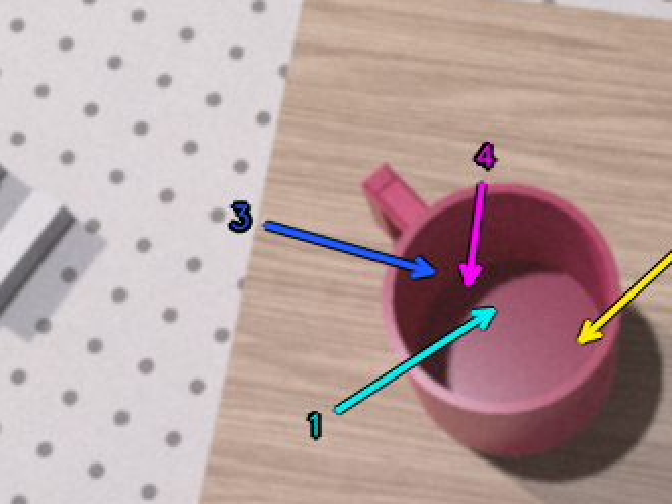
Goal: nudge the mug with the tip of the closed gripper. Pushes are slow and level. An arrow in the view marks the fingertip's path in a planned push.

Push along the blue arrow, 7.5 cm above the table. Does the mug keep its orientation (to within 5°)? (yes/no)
yes
